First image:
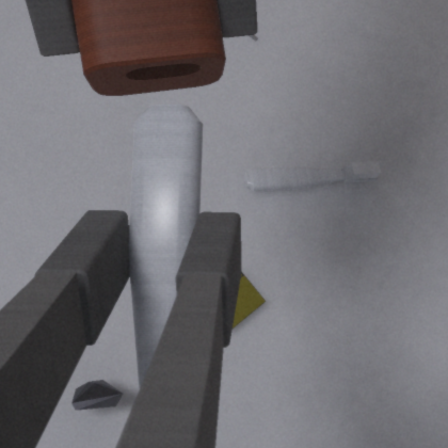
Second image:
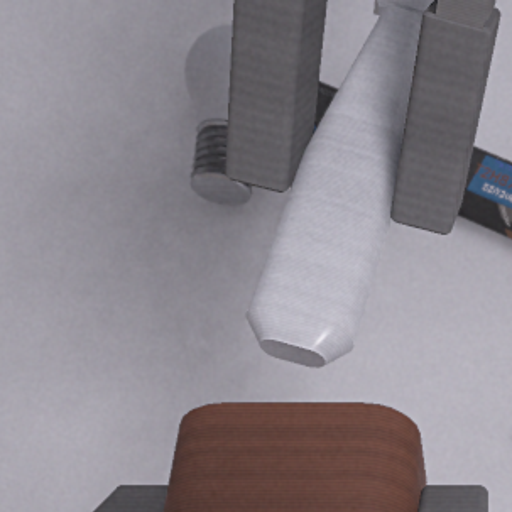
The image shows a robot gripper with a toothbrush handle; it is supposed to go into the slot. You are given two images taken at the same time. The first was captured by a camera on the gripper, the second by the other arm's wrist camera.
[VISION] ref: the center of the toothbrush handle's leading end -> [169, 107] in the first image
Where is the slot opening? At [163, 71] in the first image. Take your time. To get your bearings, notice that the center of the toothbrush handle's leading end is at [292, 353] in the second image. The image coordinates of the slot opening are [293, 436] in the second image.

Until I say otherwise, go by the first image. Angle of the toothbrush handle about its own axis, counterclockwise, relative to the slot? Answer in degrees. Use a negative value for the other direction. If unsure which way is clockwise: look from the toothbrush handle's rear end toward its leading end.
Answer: 12
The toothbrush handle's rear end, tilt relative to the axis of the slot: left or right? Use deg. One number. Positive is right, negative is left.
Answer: -11
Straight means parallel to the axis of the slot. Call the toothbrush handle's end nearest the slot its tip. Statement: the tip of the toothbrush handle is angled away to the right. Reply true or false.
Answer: true
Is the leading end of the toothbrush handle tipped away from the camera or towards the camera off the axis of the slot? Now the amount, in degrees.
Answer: 5° away
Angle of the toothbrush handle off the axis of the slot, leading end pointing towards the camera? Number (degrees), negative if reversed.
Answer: -5
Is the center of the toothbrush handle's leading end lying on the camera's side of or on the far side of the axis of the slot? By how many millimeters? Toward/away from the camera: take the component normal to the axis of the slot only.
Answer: 6.2 mm to the camera's side
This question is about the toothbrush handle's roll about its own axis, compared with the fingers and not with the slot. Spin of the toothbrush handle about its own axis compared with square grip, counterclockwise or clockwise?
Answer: Counterclockwise
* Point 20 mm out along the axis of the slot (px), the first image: [176, 149]
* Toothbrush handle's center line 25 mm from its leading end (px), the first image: [165, 209]
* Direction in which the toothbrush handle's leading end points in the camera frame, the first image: [0.02, -0.99, 0.12]
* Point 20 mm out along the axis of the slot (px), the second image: [306, 330]
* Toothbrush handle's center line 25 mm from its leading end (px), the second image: [335, 222]
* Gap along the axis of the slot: 10.6 mm
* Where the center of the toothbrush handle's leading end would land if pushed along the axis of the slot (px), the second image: [285, 413]
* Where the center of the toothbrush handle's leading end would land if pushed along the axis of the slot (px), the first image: [162, 64]
